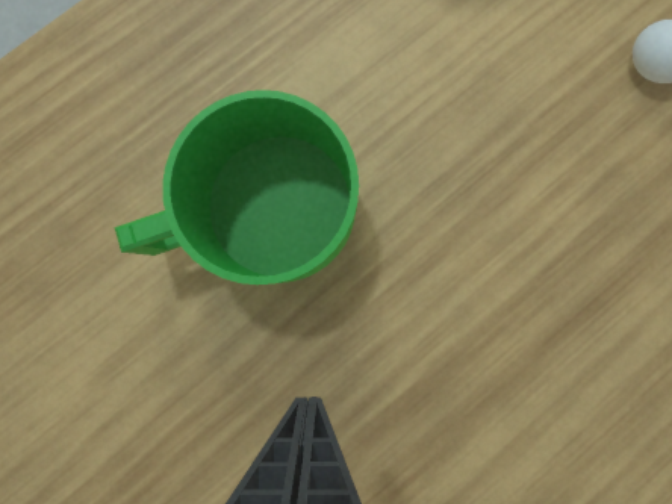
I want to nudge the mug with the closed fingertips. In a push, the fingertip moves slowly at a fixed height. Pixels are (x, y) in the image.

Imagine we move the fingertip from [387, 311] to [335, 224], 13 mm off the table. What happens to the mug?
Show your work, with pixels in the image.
In the image, it goes mostly up.
The center of mass is at [262, 202]. Projected to the push's height, it's at [268, 206].
The push's line passes right of the center of mass.
Pushing up, right of the center of mass, turns it counterclockwise.
Answer: It slides, and turns counterclockwise by about 10° (seen from above).
